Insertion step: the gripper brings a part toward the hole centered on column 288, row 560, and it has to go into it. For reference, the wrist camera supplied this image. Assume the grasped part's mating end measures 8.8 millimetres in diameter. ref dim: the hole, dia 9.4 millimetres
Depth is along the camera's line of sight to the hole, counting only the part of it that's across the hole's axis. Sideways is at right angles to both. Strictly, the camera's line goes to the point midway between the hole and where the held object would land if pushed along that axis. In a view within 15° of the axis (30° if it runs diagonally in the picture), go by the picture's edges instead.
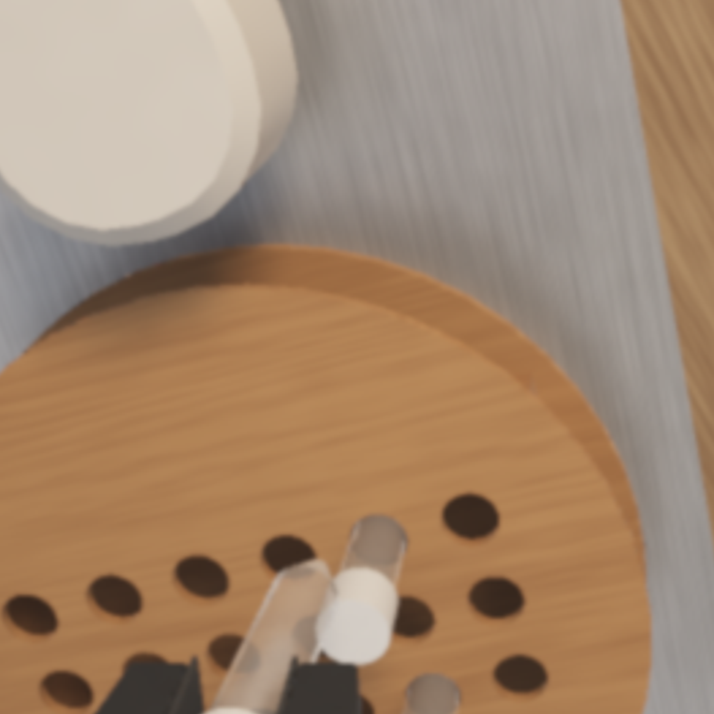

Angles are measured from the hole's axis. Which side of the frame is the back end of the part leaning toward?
Left
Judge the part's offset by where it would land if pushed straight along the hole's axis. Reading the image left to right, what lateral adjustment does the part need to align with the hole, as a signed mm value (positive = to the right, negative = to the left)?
-4.3 mm
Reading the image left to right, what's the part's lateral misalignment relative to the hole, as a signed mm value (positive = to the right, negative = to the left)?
+4.3 mm
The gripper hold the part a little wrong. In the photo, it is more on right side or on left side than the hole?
Right side
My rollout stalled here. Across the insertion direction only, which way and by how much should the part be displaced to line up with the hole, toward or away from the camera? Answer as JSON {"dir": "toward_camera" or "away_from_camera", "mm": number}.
{"dir": "away_from_camera", "mm": 19.6}
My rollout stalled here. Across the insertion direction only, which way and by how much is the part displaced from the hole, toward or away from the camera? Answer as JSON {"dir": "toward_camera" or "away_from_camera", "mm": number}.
{"dir": "toward_camera", "mm": 19.6}
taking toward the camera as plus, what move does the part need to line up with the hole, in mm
-19.6 mm
